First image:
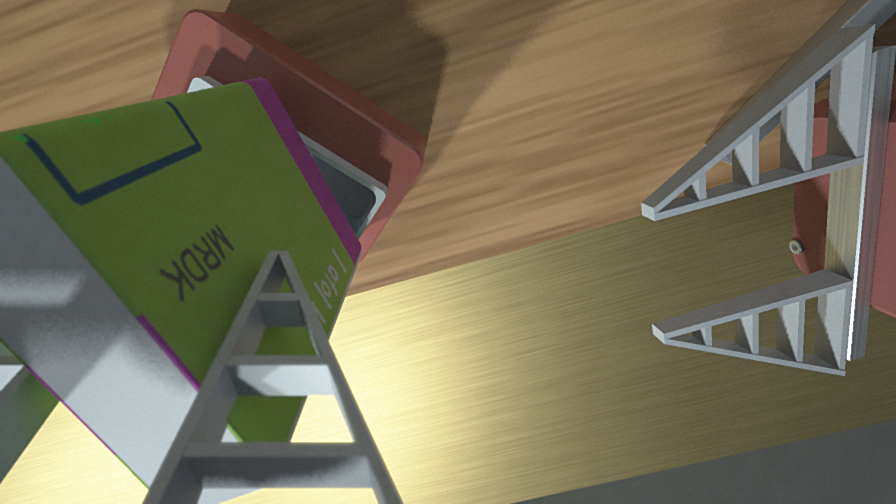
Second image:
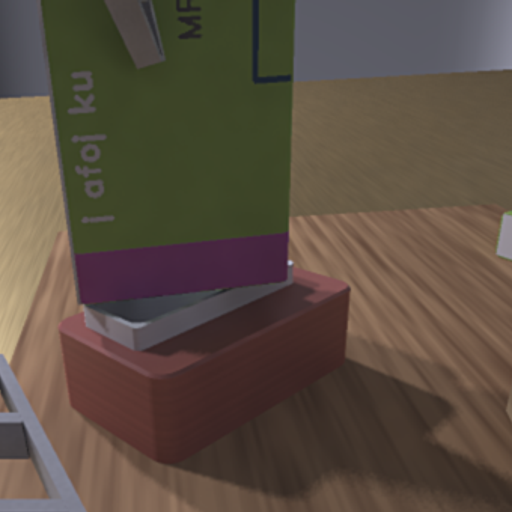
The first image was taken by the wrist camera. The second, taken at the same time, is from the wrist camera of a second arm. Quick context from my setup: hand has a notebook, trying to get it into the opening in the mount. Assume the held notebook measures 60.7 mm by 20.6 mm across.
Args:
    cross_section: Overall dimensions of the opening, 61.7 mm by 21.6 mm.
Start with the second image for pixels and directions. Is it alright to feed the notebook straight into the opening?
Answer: Not yet. Turn the notebook 33 deg counterclockwise, as seen from its tail end. Move the notebook 4.1 mm right and 3.1 mm to the far side. Then slide it straight in.

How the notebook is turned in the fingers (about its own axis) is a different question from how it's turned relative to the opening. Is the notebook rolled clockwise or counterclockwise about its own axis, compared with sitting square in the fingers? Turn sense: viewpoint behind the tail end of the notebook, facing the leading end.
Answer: counterclockwise
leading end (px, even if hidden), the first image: (290, 182)
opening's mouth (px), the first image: (278, 171)
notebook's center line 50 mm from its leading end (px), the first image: (224, 245)
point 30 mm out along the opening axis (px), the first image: (241, 200)
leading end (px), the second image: (180, 281)
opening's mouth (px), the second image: (194, 282)
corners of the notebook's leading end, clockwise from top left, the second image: (76, 280), (269, 259), (289, 281), (78, 305)
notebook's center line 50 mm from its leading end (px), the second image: (170, 99)
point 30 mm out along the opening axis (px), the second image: (189, 181)
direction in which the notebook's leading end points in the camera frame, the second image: [0.05, 0.88, 0.48]
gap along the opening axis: 1.7 mm
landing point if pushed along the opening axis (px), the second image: (180, 286)
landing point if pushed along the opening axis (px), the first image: (292, 180)
